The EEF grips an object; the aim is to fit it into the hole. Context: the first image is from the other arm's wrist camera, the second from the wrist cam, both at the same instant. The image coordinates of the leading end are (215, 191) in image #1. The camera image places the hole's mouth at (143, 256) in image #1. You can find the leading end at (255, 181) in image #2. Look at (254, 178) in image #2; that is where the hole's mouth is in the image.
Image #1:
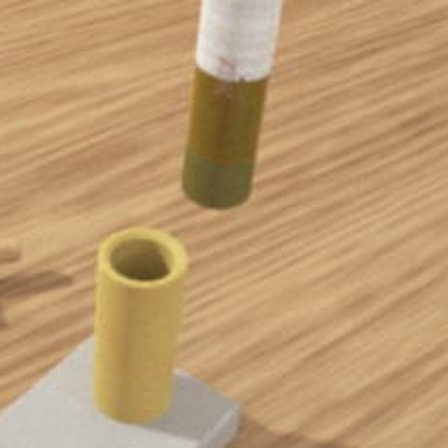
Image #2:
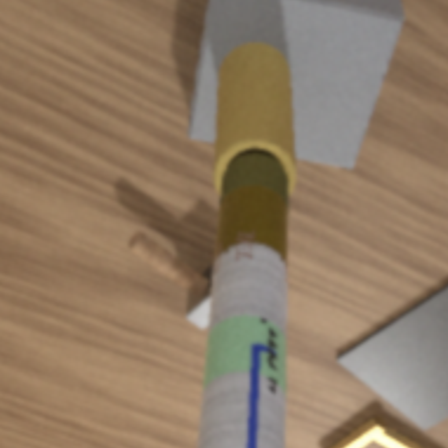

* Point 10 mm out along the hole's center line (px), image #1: (146, 220)
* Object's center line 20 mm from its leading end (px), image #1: (227, 107)
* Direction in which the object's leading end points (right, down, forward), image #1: [-0.10, 0.77, 0.63]
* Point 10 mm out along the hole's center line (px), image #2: (255, 203)
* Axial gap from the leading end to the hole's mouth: 23 mm
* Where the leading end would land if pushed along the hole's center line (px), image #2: (254, 121)
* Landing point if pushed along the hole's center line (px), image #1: (203, 276)
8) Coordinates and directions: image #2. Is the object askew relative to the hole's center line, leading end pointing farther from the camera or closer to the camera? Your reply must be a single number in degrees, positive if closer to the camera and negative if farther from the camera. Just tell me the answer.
0
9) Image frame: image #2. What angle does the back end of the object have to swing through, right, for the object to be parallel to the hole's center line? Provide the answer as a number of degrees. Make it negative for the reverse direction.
2
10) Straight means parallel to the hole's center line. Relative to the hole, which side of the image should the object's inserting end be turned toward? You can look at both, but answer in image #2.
Left
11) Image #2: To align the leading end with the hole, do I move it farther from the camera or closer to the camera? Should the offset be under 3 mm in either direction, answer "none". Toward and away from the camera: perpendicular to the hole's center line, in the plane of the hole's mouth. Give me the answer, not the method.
Farther
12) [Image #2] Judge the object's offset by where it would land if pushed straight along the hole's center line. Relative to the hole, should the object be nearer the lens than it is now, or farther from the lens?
Farther
